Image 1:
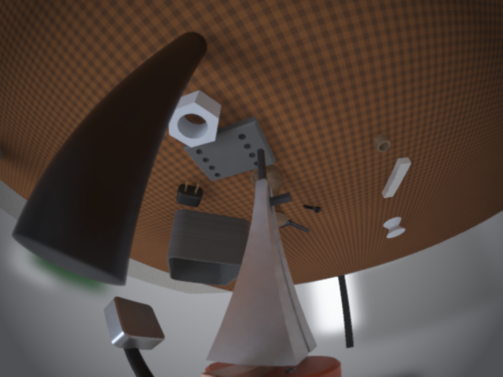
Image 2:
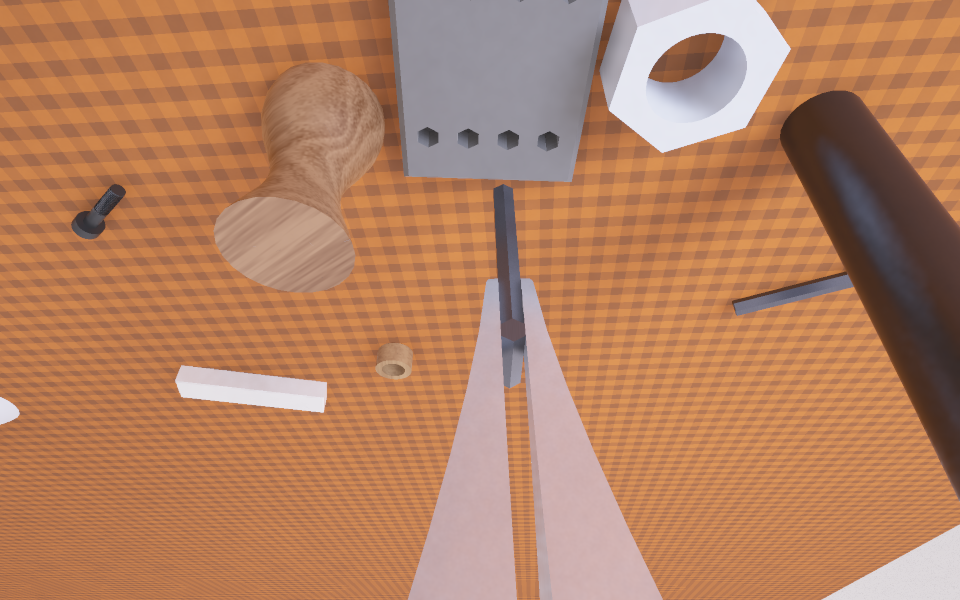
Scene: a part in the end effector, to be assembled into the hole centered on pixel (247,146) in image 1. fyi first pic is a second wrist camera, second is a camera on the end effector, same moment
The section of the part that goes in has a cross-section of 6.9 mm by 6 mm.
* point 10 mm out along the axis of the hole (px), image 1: (247, 154)
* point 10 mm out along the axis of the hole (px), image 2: (508, 160)
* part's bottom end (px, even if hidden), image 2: (502, 191)

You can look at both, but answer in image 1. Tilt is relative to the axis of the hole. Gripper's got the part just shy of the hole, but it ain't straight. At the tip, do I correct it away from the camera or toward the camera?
Toward

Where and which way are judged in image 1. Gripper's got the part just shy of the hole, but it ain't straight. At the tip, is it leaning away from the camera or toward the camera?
Away
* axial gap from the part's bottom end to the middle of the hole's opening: 1.00 cm
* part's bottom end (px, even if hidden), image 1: (260, 151)

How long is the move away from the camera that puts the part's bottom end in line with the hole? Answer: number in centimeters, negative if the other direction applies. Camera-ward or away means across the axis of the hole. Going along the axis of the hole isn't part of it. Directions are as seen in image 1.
0.30
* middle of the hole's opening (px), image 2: (508, 140)
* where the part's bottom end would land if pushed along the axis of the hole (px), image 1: (260, 143)
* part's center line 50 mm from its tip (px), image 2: (511, 323)
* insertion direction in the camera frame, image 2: [0.01, -0.78, 0.63]
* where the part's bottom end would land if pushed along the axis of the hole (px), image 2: (502, 171)
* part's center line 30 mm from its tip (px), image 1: (262, 177)
